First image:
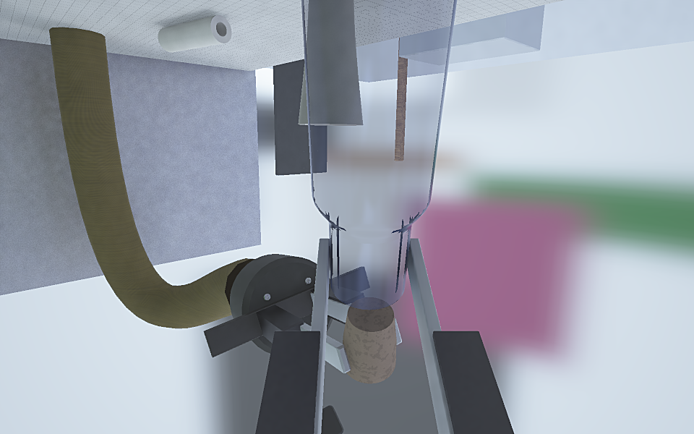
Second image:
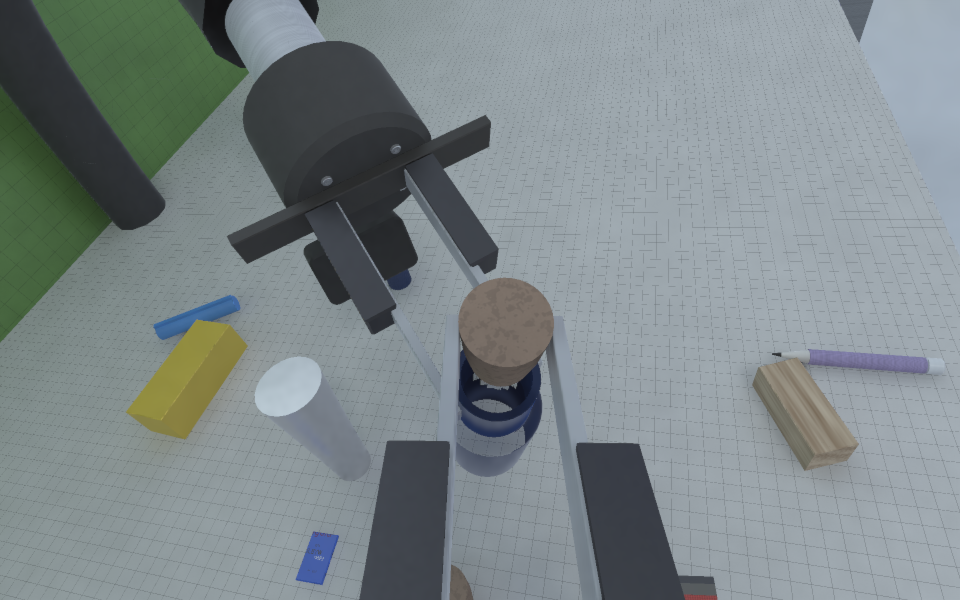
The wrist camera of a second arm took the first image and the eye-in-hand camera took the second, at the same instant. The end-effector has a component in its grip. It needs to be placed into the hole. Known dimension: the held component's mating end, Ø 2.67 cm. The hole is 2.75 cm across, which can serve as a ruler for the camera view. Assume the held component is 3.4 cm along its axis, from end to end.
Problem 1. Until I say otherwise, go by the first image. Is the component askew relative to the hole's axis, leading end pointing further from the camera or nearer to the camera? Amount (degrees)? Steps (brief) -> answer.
Leading end at (370, 313)
30 mm back along its center line: (368, 355)
If it were straight, that would be at (368, 355)
The difference has a component of 0.0 px nearer to the camera
At about 1.61 px/mm, that's 0.0 / 1.61 = 0.0 mm
Its rear end leans asin(0.0 / 30) = 0° that way
Answer: 0 degrees
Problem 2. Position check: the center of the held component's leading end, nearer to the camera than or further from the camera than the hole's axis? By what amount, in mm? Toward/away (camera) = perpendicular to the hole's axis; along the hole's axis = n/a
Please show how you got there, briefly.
The first image: leading end at (370, 313), hole at (367, 283)
The second image: leading end at (500, 355), hole at (496, 376)
Let g be the gap along the axis, d the offset away from the first image's camera, and s the offset to the right in the first image
s ≈ 2.0 mm
In the first image it looks 14.3 mm out along the axis: 0.74 g - 0.67 d + 0.01 s = 14.3
In the second image it looks 0.2 mm across the axis (right is positive): 0.71 d + 0.7 s = 0.2
Solving: g = 17.8 mm, d = -1.7 mm
Answer: 1.7 mm nearer
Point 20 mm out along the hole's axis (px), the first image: (366, 314)
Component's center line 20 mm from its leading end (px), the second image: (503, 336)
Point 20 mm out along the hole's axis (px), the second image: (499, 360)
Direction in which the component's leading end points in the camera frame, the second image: [-0.02, 0.40, 0.92]
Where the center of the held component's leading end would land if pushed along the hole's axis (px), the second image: (498, 369)
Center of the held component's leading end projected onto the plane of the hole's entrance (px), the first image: (372, 285)
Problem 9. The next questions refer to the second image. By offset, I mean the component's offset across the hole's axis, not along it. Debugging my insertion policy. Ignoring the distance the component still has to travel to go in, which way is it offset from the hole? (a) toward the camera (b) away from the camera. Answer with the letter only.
b
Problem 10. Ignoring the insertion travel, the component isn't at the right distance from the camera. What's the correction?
Bring it closer to the camera.
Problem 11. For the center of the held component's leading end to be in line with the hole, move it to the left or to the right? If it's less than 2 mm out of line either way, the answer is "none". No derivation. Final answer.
none
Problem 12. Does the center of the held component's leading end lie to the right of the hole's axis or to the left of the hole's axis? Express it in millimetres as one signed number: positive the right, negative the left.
0.2
